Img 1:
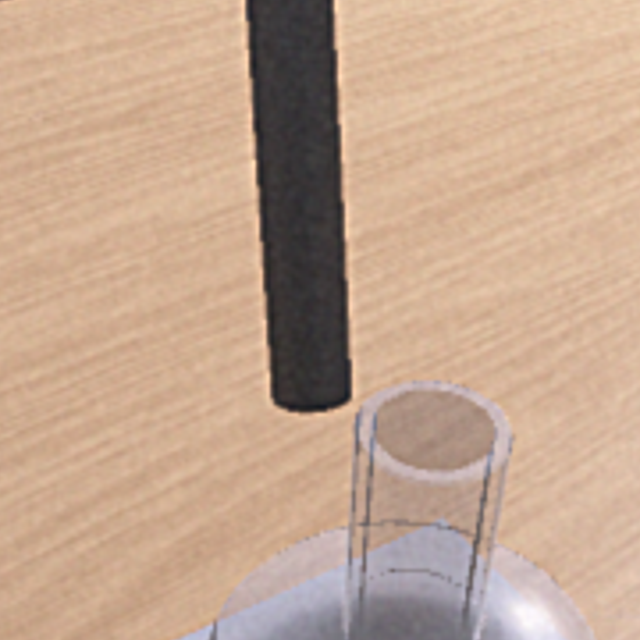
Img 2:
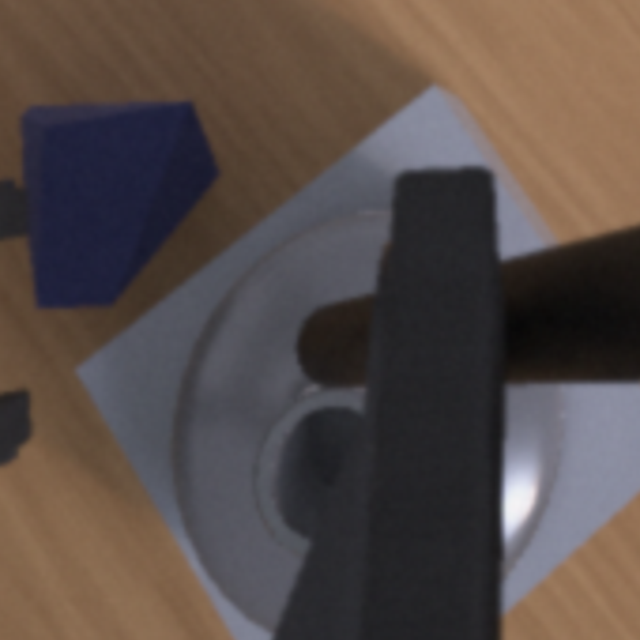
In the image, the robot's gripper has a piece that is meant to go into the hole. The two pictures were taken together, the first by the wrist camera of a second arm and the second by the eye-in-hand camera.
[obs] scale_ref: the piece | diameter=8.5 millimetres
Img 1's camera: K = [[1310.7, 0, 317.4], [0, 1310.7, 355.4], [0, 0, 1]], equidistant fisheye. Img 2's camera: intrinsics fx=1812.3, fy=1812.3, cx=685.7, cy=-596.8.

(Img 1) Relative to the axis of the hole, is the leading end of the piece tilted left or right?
Right
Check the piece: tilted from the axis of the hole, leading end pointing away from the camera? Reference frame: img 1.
No
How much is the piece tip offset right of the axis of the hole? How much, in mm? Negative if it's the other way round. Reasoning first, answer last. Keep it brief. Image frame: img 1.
Leading end at (311, 396), hole at (433, 428)
Gap along the axis ≈ 3.3 mm
Pushed straight in, it lands at (311, 420)
Its miss has a component of 123.1 px left
Scale that way ≈ 9.43 px/mm
Offset = 123.1 / 9.43 = 13.1 mm
=> -13.1
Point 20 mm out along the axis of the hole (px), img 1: (450, 272)
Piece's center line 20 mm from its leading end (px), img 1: (301, 211)
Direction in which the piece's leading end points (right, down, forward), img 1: [0.05, 0.93, 0.37]
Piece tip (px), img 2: (334, 344)
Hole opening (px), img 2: (330, 473)
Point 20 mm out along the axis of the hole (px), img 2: (305, 505)
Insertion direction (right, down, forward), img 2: [-0.05, 0.38, 0.92]
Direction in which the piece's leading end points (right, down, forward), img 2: [-0.32, 0.45, 0.83]
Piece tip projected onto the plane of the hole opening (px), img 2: (337, 342)
